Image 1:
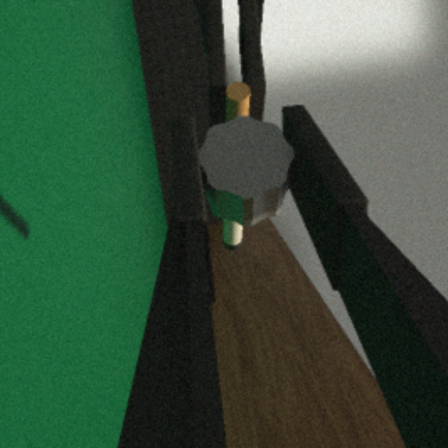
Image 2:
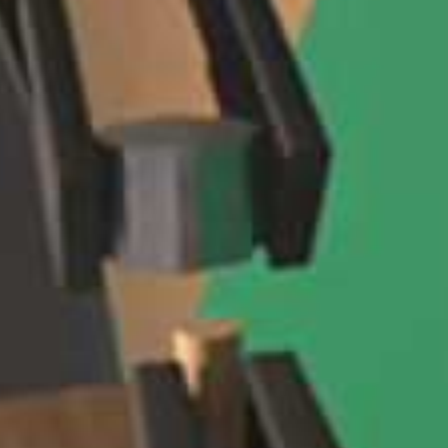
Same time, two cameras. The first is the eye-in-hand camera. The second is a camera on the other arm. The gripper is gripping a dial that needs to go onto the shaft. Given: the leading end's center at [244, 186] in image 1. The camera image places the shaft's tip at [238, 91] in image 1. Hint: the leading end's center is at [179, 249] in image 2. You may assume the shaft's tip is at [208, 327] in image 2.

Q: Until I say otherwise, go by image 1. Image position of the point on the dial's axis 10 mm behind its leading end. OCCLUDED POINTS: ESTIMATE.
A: [245, 165]
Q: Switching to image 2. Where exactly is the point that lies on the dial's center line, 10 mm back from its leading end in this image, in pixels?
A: [177, 170]
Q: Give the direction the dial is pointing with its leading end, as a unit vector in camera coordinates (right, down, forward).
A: [0.05, 0.92, 0.39]
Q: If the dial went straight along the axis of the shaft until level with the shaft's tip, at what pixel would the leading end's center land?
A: [179, 254]
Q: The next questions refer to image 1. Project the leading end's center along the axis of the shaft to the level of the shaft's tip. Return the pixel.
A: [244, 187]
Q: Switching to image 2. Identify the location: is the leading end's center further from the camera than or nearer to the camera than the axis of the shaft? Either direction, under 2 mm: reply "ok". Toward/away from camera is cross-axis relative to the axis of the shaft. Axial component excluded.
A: further
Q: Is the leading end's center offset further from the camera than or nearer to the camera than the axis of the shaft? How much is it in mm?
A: 29.5 mm further
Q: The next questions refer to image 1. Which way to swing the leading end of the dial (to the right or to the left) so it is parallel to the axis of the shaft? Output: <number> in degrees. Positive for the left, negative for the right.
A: 1.7
